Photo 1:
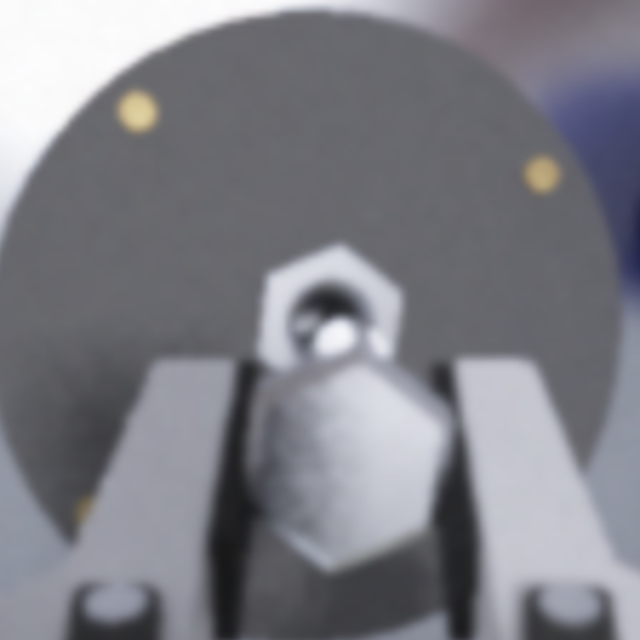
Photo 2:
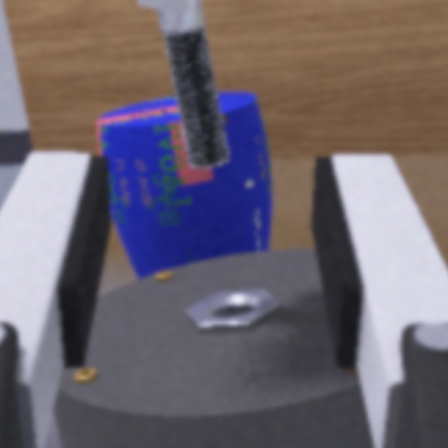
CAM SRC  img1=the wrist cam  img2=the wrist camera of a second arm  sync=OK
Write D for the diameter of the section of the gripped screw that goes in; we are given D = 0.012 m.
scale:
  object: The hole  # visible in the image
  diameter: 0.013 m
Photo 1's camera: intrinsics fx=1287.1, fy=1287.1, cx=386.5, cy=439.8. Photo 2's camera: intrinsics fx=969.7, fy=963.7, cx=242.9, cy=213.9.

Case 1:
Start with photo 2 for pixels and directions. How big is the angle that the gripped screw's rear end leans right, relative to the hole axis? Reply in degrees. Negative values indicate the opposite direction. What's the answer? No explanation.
-1.6
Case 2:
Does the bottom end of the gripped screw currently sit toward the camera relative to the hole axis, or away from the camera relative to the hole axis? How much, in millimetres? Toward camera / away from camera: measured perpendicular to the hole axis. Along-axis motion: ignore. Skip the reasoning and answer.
4.9 mm toward
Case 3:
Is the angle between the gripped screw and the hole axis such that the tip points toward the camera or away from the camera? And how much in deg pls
9.6 deg away
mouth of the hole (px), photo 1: (330, 324)
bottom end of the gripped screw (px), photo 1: (346, 360)
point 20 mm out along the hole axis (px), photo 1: (349, 336)
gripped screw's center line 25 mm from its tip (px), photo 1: (347, 385)
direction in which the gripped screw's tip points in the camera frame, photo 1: [-0.03, -0.19, 0.98]
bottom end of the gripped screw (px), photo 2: (209, 160)
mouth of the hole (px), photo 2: (232, 305)
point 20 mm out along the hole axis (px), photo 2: (222, 242)
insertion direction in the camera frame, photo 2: [0.14, 0.95, 0.27]
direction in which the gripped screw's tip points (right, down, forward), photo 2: [0.16, 0.89, 0.43]
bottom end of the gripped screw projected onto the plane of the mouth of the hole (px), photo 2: (233, 311)
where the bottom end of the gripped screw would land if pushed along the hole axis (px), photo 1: (304, 326)
